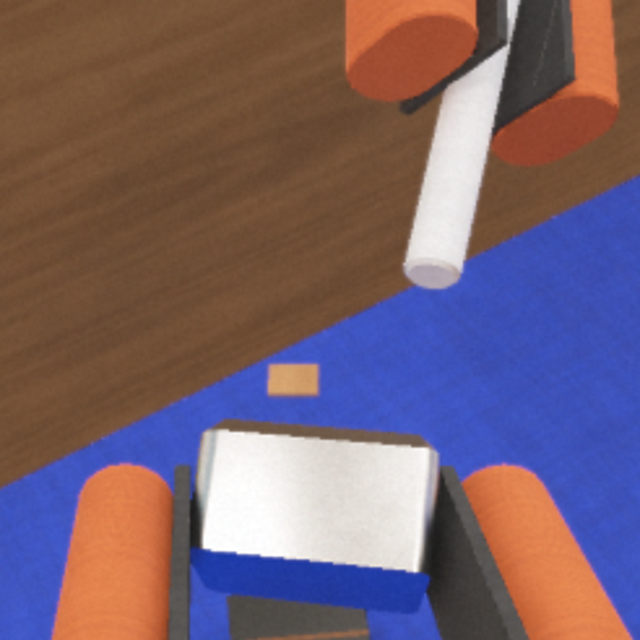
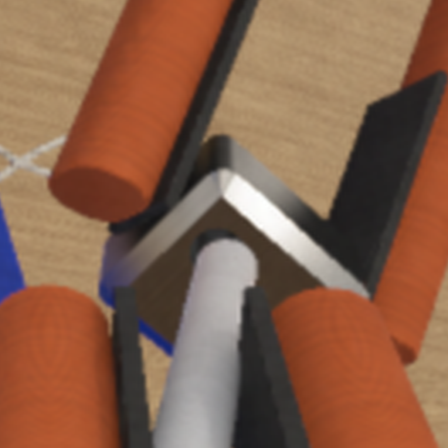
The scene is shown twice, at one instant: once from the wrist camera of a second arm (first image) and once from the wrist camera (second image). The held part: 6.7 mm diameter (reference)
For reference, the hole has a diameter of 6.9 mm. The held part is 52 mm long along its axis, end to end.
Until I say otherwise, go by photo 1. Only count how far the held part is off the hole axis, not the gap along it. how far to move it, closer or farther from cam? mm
farther, 5.6 mm

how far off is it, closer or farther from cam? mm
closer, 5.6 mm

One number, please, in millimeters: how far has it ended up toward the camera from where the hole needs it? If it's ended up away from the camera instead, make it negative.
+5.6 mm

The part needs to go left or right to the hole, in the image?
Left

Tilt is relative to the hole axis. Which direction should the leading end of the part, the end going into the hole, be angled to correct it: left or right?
right

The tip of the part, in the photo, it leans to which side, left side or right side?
left
